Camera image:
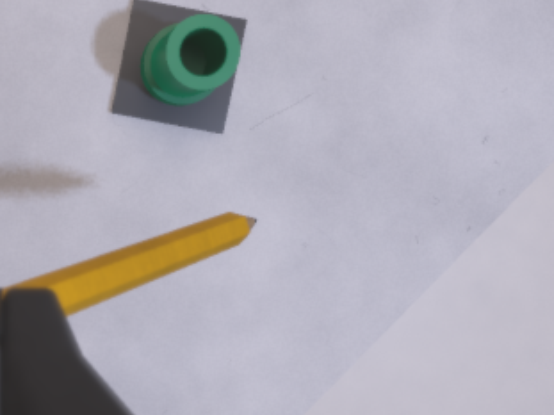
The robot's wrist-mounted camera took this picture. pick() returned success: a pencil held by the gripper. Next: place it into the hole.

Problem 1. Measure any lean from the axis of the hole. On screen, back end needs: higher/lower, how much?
Higher, 5°
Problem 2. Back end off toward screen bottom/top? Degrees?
Toward screen bottom, 5°
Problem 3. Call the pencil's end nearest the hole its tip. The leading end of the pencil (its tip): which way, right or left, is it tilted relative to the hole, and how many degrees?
Right, 34°
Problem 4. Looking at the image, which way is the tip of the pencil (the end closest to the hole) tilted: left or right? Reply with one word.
right
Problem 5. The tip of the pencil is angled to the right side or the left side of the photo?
It is angled to the right side.
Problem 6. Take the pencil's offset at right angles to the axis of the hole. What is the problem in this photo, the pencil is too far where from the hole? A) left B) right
B
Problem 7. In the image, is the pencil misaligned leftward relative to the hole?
No
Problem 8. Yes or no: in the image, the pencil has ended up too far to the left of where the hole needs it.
No
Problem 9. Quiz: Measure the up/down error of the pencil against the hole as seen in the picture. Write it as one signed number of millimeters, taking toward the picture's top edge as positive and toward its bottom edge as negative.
-44 mm
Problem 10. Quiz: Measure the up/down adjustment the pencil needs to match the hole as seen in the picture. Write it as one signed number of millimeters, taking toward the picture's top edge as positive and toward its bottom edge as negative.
+44 mm
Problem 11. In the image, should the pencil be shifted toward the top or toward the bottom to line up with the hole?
Toward the top
